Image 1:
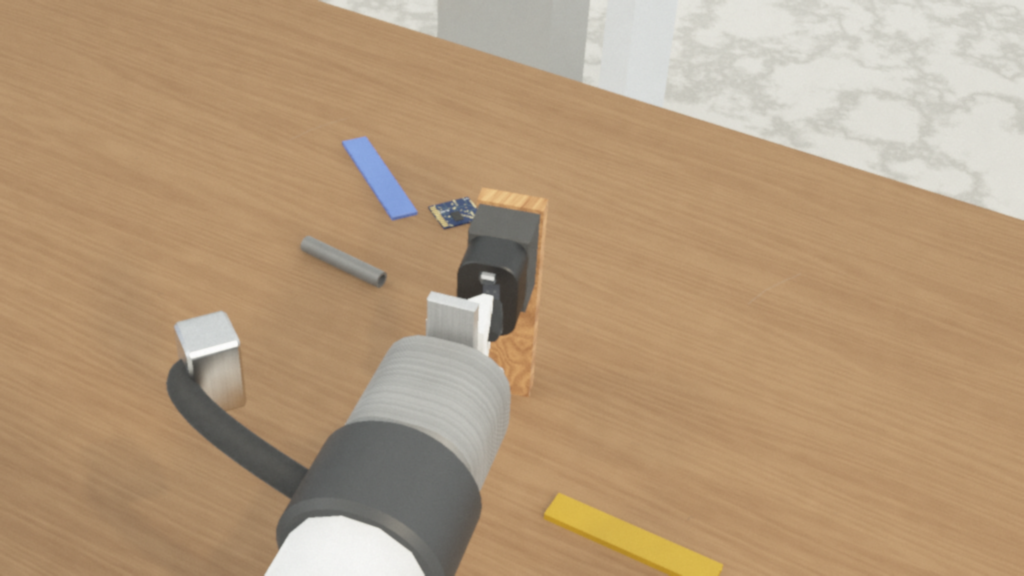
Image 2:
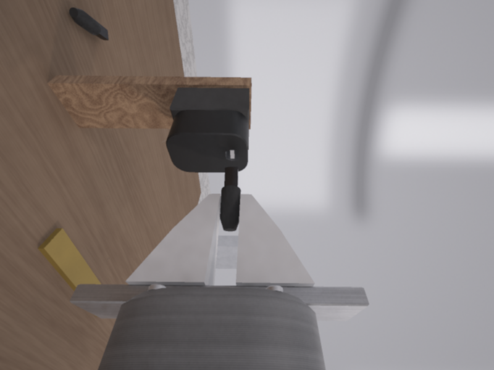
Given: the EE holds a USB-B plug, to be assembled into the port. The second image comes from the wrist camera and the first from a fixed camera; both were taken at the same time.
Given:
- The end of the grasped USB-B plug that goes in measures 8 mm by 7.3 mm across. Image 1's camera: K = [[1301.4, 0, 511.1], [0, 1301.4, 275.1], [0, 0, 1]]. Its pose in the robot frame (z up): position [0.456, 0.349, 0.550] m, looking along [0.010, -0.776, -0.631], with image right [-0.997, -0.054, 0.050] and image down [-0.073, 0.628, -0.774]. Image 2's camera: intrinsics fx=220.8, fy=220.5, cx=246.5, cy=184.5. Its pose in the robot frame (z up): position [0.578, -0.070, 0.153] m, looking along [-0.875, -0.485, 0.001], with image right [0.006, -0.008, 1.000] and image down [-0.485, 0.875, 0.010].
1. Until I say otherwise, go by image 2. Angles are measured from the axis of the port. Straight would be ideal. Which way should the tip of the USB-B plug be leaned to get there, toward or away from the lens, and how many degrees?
Away from the lens, 14°

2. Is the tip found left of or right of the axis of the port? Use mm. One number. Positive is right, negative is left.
0

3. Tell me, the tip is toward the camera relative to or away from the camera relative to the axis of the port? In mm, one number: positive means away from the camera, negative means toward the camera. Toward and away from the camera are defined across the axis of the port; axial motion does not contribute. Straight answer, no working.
4

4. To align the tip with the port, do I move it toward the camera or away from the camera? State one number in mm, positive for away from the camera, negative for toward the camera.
-4

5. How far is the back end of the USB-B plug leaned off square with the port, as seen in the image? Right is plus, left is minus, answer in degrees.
2°
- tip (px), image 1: (490, 290)
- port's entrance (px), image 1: (487, 278)
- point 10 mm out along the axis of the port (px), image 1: (482, 291)
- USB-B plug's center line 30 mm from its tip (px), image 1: (491, 330)
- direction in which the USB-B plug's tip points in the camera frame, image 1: [-0.02, -0.63, 0.78]
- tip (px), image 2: (231, 169)
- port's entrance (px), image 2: (232, 155)
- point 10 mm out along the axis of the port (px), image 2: (231, 168)
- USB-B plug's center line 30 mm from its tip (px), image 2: (230, 221)
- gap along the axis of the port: 8 mm
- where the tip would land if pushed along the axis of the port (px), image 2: (232, 159)
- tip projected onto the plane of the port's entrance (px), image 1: (494, 280)
